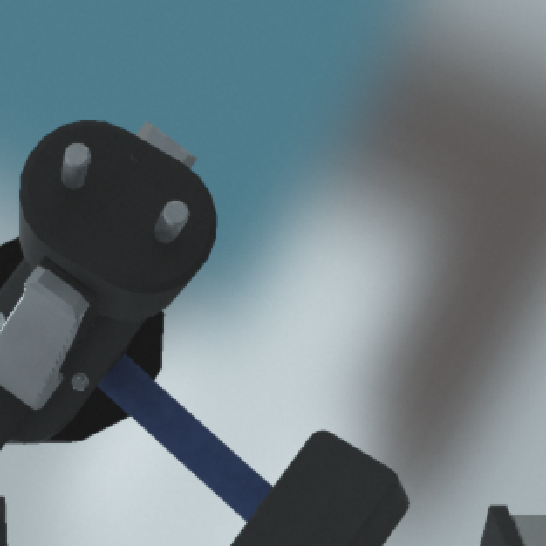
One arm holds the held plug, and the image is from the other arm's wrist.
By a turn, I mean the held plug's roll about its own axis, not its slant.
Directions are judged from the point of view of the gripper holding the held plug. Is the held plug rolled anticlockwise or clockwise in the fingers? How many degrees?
clockwise, 6°

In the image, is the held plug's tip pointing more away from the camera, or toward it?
toward
